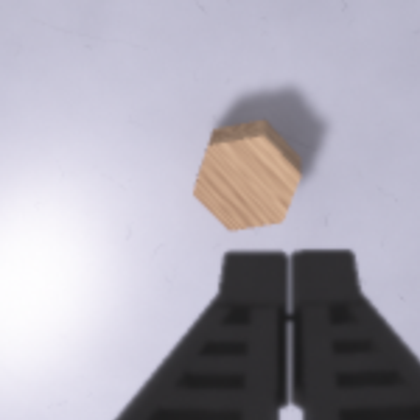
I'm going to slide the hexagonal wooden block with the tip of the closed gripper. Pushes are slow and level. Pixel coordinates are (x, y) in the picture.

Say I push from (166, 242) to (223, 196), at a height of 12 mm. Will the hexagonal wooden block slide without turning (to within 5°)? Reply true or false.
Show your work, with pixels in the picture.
In the picture, it goes mostly right.
The center of mass is at (247, 175).
The push's line passes through the center of mass.
Pushing right, through the center of mass, slides it with almost no turn.
Answer: true
